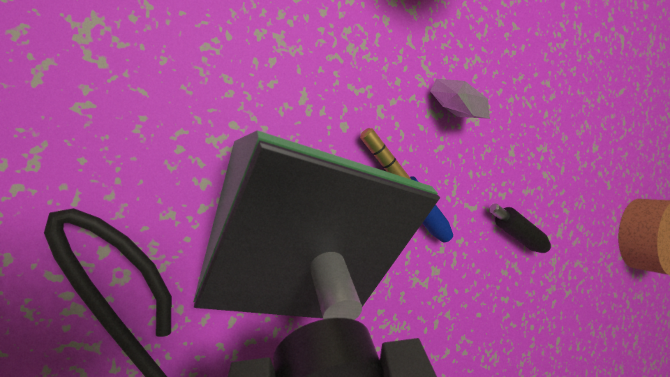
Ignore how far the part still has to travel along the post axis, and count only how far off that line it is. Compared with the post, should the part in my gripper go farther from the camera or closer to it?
It should go farther from the camera.
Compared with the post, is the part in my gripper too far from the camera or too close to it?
It's too close to the camera.
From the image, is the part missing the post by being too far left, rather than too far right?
Yes
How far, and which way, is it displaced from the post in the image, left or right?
8.3 mm left
